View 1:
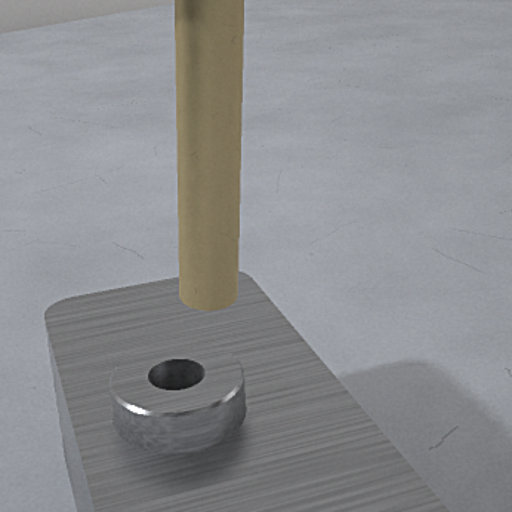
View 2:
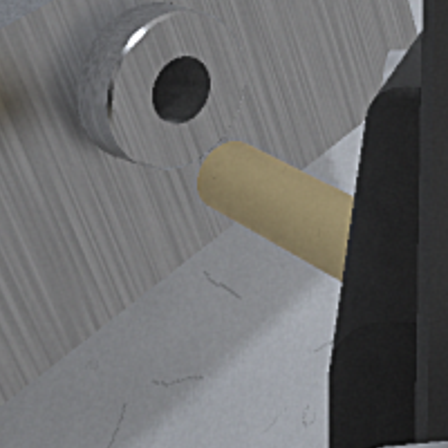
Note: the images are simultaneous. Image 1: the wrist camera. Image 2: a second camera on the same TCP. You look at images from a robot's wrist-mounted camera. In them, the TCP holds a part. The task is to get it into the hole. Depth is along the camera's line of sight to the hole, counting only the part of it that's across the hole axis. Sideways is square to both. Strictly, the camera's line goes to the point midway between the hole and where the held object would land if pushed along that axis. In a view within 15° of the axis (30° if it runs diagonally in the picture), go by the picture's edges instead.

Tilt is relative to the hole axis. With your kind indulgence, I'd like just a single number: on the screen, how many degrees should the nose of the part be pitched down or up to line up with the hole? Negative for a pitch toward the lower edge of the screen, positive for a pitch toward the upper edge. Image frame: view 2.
-6°

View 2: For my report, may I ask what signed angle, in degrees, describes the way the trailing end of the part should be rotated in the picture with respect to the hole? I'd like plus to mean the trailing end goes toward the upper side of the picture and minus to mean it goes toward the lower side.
+6°

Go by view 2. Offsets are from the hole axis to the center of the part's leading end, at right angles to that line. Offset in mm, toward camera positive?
2 mm

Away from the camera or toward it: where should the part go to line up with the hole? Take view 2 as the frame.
Away from it

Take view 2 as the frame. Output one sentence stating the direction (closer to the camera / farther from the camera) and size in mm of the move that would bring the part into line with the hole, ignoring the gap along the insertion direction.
Move it 2 mm farther from the camera.

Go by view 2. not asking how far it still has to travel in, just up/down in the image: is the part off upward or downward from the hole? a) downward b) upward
a

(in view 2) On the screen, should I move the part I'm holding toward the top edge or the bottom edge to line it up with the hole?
top

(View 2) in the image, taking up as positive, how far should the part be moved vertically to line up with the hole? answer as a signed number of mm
+7 mm

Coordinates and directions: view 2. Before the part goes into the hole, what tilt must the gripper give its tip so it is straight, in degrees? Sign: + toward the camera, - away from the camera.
+4°

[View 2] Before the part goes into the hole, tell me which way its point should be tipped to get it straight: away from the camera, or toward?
Toward
